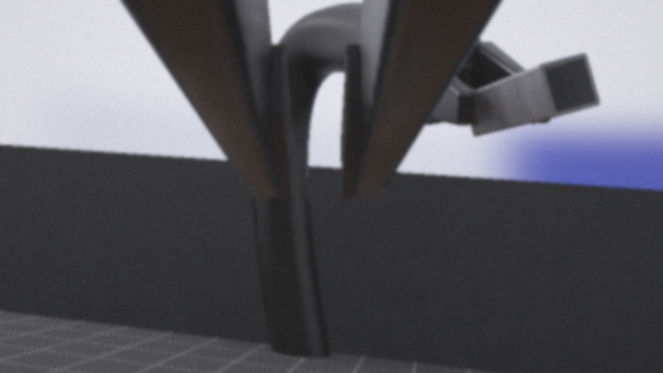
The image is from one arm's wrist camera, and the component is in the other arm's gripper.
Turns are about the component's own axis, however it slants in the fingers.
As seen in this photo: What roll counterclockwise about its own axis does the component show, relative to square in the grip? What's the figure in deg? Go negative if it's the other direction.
+13
